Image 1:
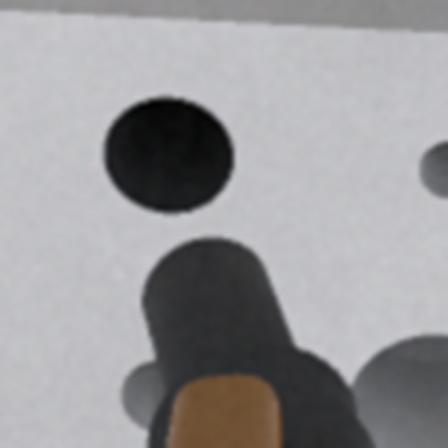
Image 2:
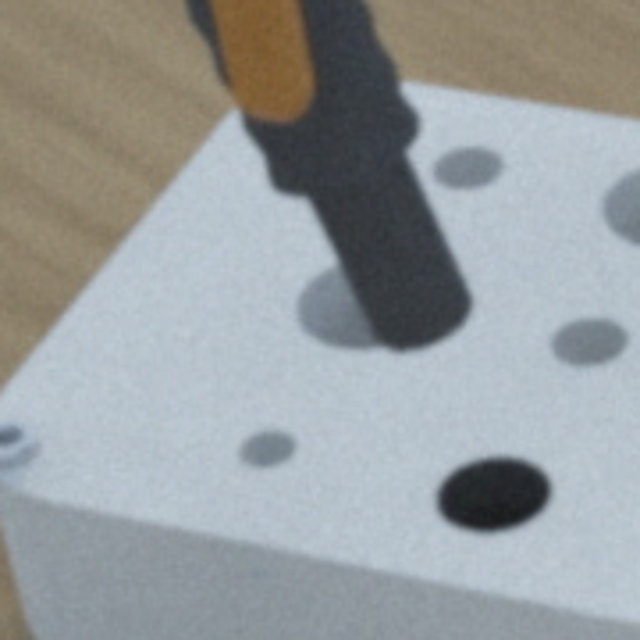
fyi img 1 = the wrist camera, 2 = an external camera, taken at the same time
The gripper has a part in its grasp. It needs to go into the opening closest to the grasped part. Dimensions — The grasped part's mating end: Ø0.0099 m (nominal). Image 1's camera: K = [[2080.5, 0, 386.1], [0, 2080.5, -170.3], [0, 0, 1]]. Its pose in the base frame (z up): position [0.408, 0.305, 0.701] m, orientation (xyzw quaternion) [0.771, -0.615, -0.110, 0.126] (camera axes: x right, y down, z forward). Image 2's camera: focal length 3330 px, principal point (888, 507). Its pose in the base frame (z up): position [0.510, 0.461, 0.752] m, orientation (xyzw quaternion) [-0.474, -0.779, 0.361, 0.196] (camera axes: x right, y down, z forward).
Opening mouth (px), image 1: (168, 156)
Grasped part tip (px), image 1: (204, 291)
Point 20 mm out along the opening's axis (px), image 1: (138, 282)
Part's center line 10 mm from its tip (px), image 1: (228, 362)
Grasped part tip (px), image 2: (425, 321)
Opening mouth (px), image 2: (493, 494)
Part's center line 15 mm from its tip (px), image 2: (363, 188)
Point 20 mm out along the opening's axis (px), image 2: (468, 329)
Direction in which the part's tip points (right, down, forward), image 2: [0.29, 0.76, 0.58]
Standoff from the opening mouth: 1.90 cm
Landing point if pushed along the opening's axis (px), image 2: (451, 477)
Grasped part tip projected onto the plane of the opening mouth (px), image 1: (226, 170)

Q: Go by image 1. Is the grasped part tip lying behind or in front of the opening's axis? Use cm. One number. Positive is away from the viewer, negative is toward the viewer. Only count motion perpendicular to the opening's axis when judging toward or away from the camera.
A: 0.03

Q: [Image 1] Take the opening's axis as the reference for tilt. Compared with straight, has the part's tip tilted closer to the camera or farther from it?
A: Farther from the camera.

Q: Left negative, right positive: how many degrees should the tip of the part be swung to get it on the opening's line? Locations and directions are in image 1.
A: 15.0°

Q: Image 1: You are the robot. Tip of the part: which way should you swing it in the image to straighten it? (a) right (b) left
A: a

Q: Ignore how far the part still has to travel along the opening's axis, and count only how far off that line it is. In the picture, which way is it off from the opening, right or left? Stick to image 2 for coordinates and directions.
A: left

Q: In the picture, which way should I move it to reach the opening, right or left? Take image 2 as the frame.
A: right
